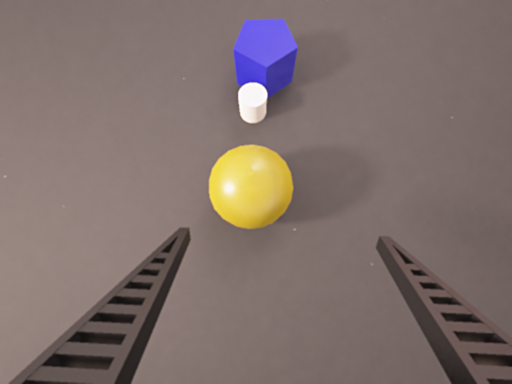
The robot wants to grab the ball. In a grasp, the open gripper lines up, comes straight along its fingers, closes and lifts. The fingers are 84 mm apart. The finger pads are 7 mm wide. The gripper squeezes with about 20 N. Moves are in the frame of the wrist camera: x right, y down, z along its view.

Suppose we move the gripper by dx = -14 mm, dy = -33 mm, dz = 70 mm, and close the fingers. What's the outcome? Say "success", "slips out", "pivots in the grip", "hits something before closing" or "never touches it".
success

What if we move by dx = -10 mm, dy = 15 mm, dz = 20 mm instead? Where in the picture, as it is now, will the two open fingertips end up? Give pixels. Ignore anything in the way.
(181, 256) and (340, 263)

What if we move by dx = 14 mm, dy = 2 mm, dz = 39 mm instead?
(230, 226) and (369, 232)

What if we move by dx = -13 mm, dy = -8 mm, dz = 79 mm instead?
(200, 206) and (309, 210)

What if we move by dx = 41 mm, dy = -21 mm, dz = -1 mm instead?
(280, 187) and (471, 195)

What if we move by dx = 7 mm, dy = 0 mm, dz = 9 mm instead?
(208, 230) and (382, 238)

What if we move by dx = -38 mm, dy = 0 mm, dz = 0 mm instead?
(105, 233) and (291, 241)

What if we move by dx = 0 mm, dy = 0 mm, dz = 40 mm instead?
(207, 222) and (344, 228)
